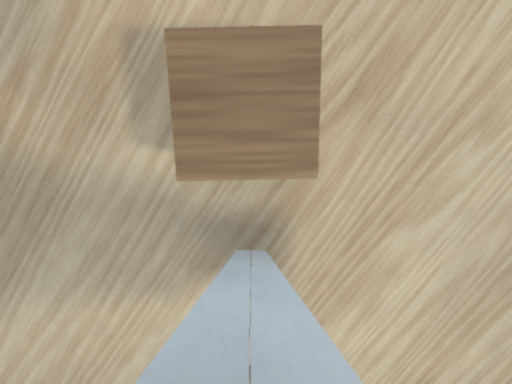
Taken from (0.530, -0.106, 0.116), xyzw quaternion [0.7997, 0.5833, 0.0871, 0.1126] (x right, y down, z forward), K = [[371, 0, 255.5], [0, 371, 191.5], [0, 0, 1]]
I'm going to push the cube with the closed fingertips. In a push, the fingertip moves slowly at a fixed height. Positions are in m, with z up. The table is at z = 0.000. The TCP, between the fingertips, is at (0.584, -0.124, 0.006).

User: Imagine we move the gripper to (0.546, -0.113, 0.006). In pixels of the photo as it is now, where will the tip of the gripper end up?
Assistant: (247, 141)

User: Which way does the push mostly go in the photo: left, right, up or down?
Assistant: up

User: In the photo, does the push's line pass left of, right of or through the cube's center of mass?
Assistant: Through it

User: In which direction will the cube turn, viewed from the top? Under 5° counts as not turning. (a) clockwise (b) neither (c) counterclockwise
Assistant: b
